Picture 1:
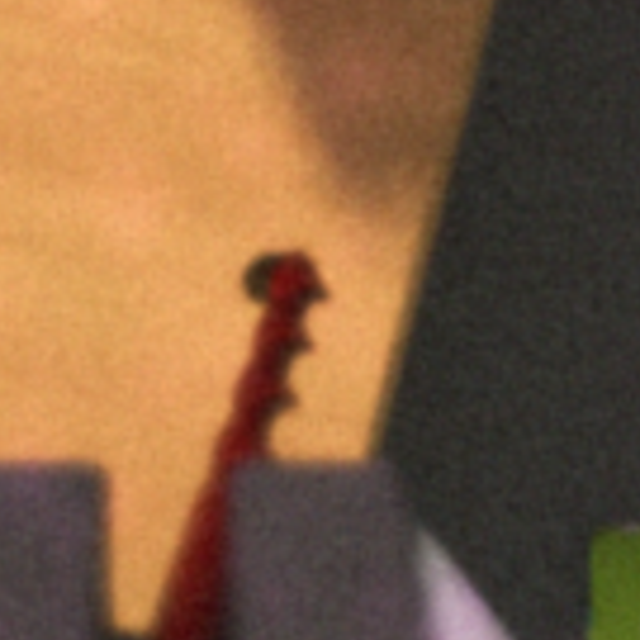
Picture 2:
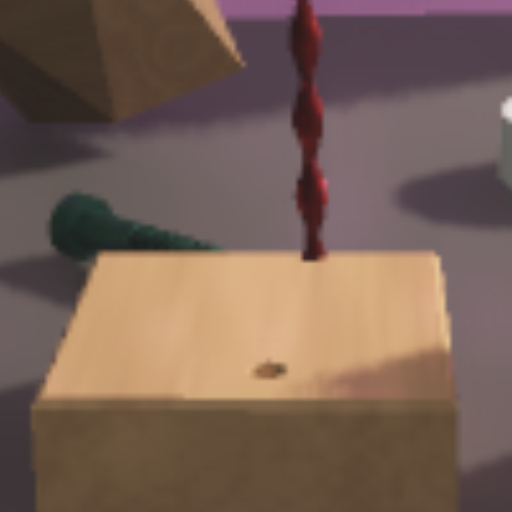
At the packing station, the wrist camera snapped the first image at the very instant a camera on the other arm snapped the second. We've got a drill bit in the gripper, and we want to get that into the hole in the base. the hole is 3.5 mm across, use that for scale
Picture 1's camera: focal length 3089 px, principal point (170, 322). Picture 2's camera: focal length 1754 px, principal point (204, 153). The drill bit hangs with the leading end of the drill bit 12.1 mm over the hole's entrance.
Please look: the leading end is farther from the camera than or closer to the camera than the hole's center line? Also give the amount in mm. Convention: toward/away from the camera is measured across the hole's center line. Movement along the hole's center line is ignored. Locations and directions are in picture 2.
0.9 mm closer
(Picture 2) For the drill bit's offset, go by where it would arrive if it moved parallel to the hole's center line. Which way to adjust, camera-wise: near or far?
Far.
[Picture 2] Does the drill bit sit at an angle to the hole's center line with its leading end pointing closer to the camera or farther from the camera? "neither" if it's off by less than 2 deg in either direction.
closer
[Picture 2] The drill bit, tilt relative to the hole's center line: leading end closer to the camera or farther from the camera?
closer
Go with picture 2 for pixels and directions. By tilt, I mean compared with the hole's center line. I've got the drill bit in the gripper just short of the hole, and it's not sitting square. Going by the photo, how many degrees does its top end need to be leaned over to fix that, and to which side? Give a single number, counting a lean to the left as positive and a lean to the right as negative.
-1.6°
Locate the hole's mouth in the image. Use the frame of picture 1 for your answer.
(276, 285)
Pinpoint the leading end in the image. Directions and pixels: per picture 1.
(306, 274)
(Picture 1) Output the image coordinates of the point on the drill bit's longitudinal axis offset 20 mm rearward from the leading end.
(260, 414)
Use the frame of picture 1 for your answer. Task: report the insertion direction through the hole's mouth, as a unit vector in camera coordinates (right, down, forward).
[0.05, -0.32, 0.95]
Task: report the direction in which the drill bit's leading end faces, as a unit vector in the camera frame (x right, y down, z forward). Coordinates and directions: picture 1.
[0.14, -0.33, 0.93]
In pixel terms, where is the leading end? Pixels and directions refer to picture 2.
(313, 259)
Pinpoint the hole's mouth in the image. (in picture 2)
(268, 370)
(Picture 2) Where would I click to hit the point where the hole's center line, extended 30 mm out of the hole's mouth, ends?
(262, 79)
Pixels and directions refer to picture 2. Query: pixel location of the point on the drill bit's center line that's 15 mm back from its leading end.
(307, 108)
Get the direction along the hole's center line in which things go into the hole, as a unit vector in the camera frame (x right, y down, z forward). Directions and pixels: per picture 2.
[0.03, 0.96, 0.28]
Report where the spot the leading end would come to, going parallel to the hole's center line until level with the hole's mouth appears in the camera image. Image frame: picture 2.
(315, 373)
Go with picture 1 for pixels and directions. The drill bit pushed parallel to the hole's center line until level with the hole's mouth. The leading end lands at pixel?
(307, 207)
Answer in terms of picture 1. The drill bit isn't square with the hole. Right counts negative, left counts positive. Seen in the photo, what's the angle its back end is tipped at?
5.3°
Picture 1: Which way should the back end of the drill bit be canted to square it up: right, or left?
It should be canted right.
